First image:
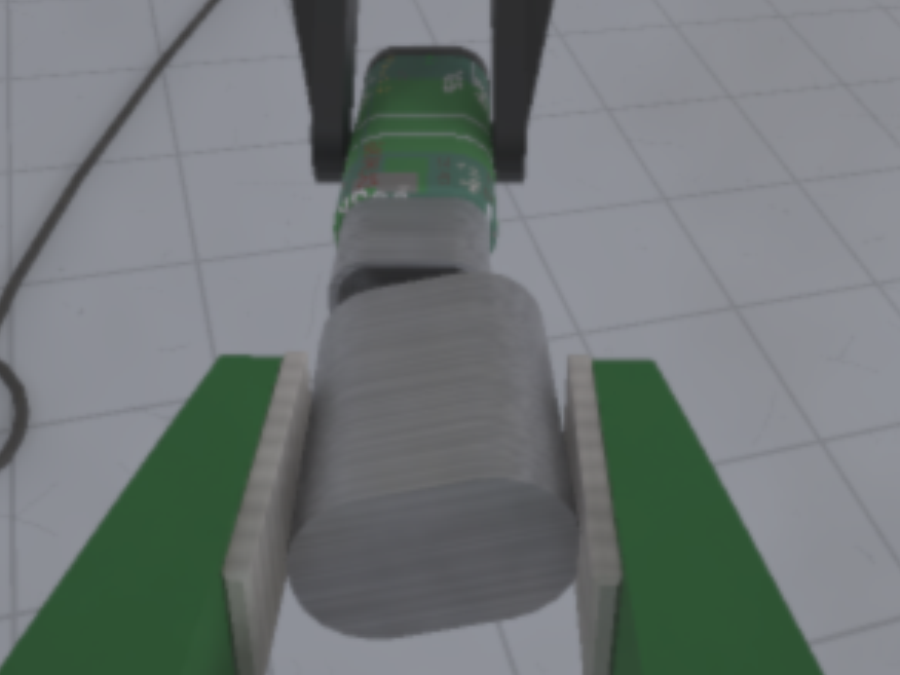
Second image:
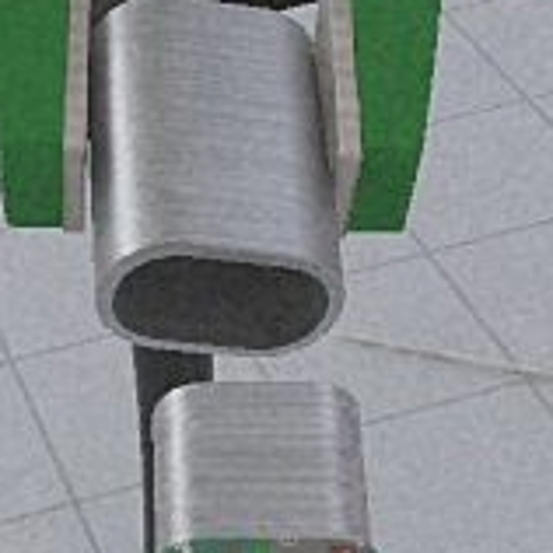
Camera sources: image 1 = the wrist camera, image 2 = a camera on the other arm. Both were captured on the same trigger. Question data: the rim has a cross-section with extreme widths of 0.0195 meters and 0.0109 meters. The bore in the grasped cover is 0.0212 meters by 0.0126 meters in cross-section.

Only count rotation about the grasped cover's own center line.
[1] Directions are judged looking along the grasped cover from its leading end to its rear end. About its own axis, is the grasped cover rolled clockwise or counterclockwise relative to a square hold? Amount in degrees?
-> Clockwise, 11 degrees
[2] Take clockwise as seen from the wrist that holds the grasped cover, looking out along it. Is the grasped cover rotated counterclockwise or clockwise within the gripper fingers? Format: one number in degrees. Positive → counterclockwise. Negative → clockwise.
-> 11
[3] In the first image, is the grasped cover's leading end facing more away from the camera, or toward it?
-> Away
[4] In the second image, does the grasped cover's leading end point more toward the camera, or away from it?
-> Toward
